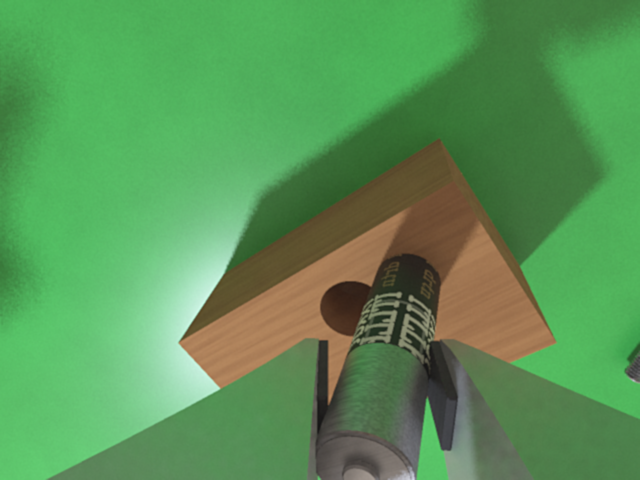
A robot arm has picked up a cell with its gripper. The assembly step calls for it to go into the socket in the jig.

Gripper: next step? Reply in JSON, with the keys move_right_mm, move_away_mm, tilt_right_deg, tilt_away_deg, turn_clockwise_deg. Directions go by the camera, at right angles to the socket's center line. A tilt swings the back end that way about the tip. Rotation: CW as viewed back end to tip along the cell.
{"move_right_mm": -12.1, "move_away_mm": 9.2, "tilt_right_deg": 8, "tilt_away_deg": -2, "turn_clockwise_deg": 0}
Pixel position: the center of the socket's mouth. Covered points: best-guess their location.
[352, 309]
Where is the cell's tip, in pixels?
[407, 281]
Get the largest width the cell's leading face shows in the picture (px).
66 px
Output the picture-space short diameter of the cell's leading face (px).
55 px
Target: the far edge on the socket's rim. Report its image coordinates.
[351, 336]
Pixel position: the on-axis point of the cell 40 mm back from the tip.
[375, 416]
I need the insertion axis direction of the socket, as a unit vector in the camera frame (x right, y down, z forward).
[0.14, -0.42, 0.90]
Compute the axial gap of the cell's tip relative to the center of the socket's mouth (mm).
1.1 mm
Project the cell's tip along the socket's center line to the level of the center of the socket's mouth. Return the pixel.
[407, 278]
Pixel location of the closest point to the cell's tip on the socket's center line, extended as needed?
[352, 312]
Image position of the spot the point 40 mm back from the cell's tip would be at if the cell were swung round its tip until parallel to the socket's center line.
[413, 415]
